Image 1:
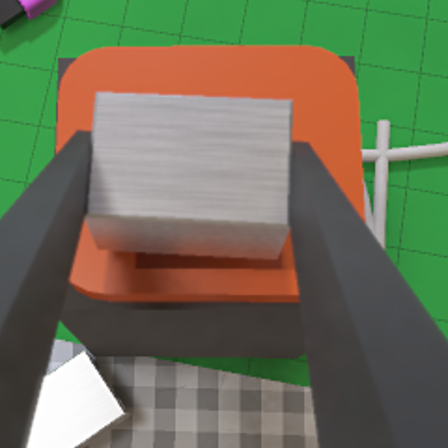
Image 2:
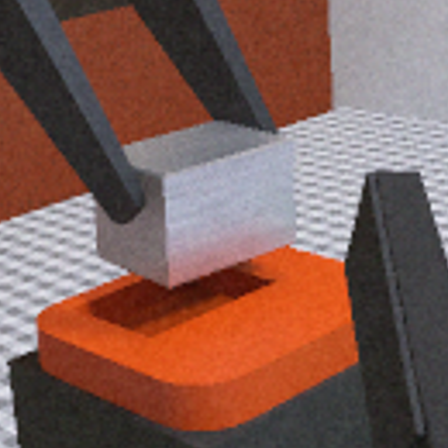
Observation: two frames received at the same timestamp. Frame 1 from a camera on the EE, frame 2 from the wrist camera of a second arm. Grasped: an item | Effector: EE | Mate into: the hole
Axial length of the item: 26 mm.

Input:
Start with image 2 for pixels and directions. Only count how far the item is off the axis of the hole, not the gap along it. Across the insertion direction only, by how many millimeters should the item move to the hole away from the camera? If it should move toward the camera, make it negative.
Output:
-4.6 mm
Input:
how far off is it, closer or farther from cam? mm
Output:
farther, 4.6 mm
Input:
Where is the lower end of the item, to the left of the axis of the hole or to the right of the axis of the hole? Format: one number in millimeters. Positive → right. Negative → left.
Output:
6.0
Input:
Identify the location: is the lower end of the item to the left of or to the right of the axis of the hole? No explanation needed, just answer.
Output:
Right
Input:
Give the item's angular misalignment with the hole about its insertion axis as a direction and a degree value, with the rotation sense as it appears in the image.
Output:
clockwise 3 deg
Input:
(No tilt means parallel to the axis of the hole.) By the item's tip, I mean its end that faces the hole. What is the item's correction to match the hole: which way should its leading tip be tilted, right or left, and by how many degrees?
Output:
Right, 2 degrees
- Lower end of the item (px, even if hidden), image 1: [189, 198]
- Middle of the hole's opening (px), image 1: [222, 211]
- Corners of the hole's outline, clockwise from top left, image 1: [136, 156], [307, 155], [311, 269], [135, 268]
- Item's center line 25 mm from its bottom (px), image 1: [189, 157]
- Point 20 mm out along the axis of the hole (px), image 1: [228, 185]
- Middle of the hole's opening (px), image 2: [174, 295]
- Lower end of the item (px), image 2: [197, 252]
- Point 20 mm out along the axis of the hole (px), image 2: [167, 212]
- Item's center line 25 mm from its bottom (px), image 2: [192, 148]
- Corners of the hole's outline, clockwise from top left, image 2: [72, 308], [195, 257], [275, 281], [150, 338]
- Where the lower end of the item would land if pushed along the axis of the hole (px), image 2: [200, 285]
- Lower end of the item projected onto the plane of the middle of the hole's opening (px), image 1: [189, 208]
